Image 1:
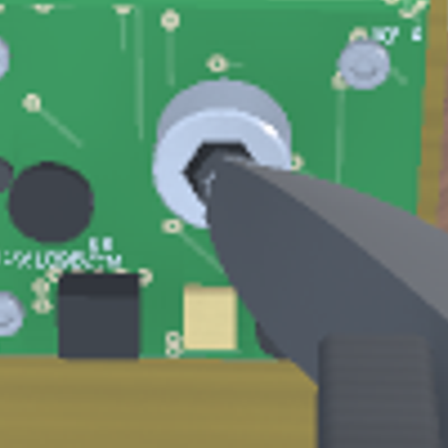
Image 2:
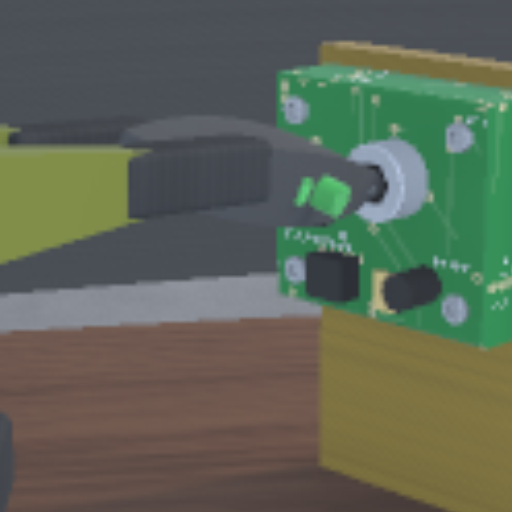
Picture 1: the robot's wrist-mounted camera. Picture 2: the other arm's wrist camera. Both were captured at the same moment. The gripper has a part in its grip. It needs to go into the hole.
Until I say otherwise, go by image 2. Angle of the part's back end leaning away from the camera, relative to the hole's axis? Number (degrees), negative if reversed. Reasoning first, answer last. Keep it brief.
Leading end at (366, 183)
30 mm back along its center line: (287, 175)
If it were straight, that would be at (223, 217)
The difference has a component of 58.0 px nearer to the camera
At about 5.01 px/mm, that's 58.0 / 5.01 = 11.6 mm
Its back end leans asin(11.6 / 30) = 23° that way, so its leading end points further from the camera
So: -23

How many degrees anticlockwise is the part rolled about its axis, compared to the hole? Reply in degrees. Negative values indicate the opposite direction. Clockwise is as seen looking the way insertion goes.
-16

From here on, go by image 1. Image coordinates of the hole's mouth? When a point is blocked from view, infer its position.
(222, 173)

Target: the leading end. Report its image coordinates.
(223, 178)

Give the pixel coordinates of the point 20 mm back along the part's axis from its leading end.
(299, 238)

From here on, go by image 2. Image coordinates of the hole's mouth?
(371, 183)

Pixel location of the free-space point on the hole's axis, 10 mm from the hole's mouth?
(326, 194)

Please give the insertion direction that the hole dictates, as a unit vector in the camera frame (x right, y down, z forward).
[0.70, -0.27, 0.66]

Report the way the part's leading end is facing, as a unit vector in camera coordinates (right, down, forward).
[0.40, -0.12, 0.91]

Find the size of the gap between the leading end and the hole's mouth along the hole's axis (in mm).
1.2

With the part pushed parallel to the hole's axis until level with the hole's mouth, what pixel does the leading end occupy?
(372, 182)

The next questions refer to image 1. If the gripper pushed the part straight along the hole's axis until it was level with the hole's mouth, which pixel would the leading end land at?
(224, 171)

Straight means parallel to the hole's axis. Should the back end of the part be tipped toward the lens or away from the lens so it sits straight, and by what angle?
Away from the lens, 15°

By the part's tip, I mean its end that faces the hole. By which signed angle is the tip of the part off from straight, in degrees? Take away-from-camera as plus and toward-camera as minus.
+15°
